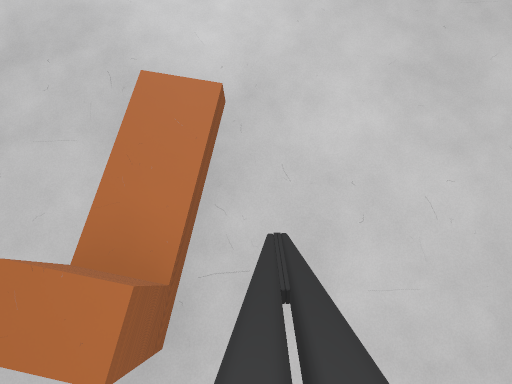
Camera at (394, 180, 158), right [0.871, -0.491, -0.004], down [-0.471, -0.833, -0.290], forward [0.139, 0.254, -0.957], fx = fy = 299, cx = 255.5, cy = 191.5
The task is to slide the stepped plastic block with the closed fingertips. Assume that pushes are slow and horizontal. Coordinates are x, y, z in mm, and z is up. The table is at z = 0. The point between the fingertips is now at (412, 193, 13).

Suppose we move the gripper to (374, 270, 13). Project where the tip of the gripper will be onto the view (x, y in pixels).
(142, 148)

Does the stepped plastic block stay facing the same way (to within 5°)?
No
